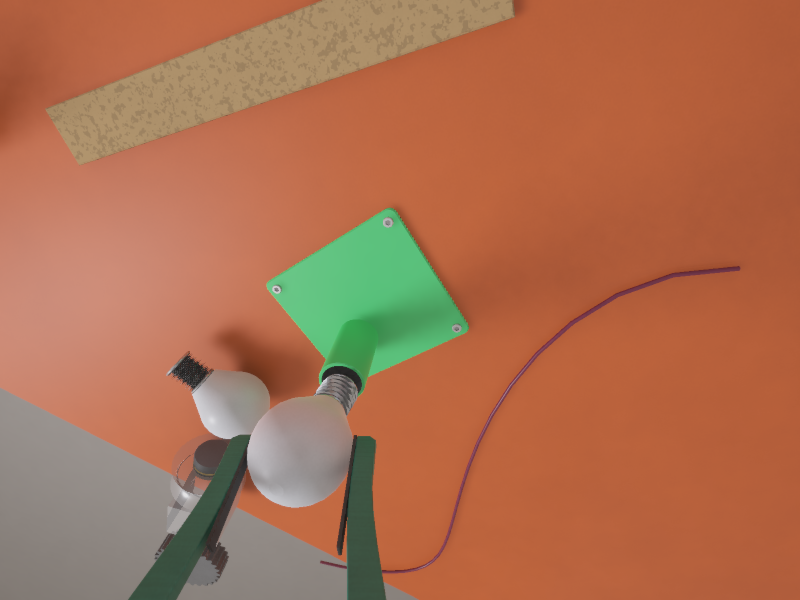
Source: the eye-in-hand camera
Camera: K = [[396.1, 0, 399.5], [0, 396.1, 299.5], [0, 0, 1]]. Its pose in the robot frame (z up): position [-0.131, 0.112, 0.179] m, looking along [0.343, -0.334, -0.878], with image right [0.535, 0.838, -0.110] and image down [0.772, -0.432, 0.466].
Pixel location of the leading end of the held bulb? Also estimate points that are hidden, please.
[340, 389]

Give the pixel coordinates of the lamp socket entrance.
[341, 382]

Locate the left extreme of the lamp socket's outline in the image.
[322, 375]

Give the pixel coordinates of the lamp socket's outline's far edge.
[336, 396]

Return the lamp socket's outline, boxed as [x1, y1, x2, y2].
[321, 365, 361, 398]

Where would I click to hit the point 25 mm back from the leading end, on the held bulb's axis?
[317, 425]

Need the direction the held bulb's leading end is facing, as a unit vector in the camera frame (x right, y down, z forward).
[0.22, -0.36, 0.91]

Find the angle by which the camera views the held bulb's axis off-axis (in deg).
40

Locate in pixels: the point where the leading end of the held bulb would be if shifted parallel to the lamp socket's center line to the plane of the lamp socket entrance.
[342, 385]

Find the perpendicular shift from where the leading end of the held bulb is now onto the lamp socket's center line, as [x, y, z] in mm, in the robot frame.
[-1.6, 0.9, 0.0]

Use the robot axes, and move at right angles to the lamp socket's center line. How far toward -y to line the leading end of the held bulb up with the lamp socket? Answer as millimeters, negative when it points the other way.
-0.9

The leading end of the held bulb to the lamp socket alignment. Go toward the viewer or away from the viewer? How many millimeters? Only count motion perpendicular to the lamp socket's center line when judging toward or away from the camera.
1.7 mm toward

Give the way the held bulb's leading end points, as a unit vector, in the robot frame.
[0.16, 0.04, -0.99]

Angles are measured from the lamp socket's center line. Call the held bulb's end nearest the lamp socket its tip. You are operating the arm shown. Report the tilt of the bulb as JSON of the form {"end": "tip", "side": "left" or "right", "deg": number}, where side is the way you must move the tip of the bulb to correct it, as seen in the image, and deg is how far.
{"end": "tip", "side": "left", "deg": 8}

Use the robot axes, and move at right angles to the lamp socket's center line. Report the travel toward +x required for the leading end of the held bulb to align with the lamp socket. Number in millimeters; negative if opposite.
-1.6

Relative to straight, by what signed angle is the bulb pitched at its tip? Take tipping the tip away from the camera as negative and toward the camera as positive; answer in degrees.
-4°

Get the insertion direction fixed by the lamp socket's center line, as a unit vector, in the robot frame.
[0.00, 0.00, -1.00]
